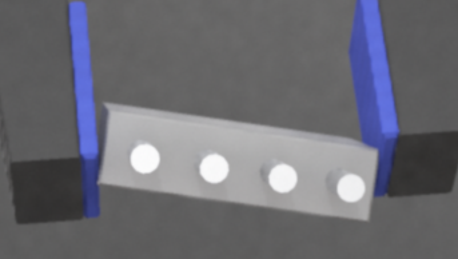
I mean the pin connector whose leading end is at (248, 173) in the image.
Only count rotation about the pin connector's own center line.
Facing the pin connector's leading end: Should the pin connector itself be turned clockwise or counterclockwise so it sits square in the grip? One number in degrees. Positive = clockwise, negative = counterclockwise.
-12.2
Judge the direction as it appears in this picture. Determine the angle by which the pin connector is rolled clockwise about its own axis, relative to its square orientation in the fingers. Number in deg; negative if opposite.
+12.2
